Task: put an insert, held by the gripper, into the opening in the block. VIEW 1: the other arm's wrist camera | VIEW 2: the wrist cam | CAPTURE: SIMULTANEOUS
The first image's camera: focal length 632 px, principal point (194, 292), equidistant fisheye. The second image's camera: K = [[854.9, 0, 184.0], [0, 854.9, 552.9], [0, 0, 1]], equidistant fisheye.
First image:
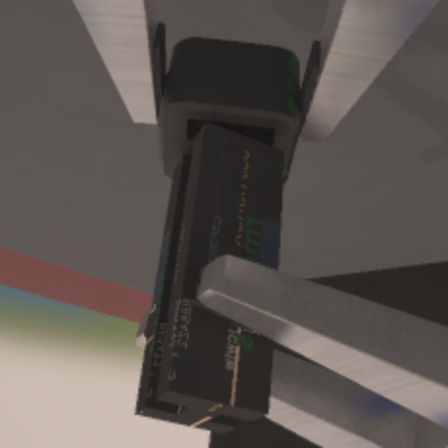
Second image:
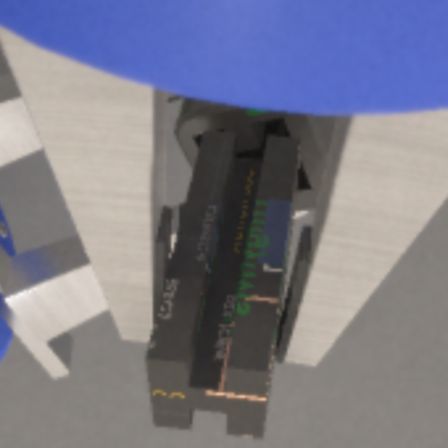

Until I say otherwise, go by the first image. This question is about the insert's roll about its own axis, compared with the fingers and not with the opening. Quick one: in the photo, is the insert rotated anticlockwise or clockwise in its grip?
It's rotated anticlockwise in its grip.
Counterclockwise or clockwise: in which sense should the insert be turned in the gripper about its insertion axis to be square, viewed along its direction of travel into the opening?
Clockwise
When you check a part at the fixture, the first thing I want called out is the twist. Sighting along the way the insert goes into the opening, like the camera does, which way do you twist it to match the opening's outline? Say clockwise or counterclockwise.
counterclockwise
